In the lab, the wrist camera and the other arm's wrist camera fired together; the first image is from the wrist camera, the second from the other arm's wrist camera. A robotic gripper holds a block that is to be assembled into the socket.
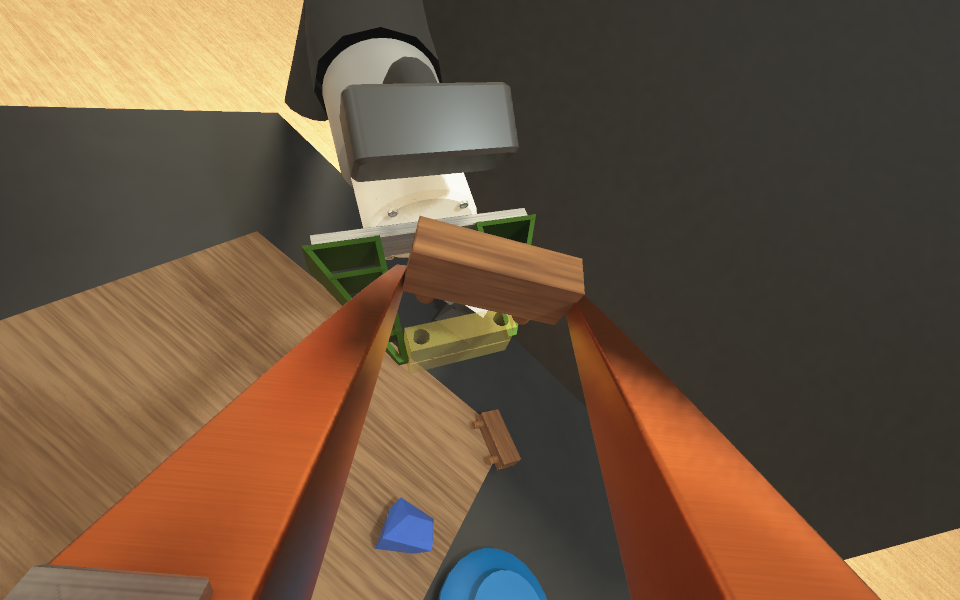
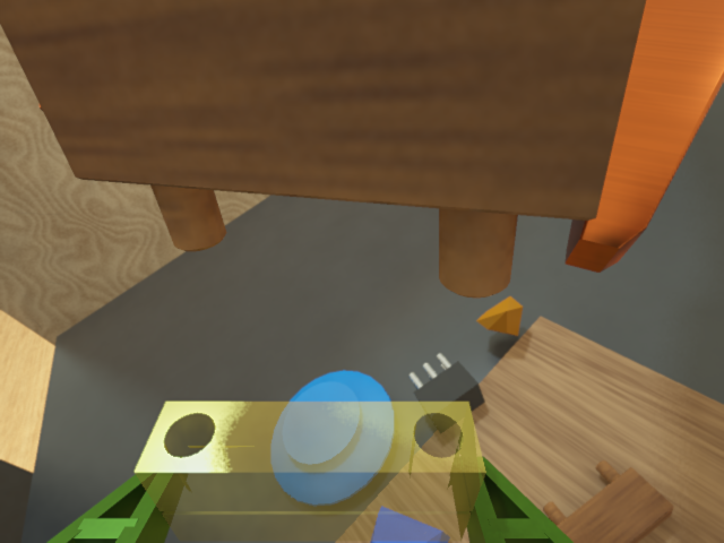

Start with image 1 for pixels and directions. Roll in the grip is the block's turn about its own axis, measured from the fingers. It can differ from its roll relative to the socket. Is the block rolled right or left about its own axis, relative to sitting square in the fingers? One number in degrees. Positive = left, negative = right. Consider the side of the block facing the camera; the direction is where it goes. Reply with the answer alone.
0

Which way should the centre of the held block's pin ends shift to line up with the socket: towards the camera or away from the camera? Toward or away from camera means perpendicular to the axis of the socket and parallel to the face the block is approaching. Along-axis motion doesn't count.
away

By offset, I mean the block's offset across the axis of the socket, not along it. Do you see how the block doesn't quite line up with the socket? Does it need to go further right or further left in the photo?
It needs to go further left.

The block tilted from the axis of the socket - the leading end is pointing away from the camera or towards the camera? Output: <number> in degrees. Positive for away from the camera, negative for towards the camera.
1

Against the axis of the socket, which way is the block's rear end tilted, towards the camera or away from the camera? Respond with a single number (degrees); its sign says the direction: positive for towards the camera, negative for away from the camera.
1

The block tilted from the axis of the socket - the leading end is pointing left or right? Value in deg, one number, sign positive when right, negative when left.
-7

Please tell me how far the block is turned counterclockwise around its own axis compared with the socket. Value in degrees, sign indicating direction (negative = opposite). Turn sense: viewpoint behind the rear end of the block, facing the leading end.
-24

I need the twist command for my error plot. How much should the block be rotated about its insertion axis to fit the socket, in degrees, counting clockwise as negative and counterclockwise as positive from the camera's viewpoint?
24°

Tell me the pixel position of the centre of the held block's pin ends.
[473, 306]

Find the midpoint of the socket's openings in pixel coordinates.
[462, 327]

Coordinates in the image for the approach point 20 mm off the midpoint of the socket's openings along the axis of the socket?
[469, 302]

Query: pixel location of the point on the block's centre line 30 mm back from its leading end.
[501, 259]

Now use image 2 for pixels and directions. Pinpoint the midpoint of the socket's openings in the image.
[314, 434]

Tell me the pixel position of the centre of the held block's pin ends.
[317, 258]

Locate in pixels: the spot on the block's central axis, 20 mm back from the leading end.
[284, 72]

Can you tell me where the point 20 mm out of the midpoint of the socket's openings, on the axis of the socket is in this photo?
[301, 337]

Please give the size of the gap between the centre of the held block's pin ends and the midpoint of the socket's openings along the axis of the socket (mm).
27 mm

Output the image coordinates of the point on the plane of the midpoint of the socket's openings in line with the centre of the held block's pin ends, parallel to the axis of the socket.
[328, 398]

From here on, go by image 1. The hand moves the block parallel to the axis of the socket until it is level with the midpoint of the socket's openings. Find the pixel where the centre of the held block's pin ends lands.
[462, 340]
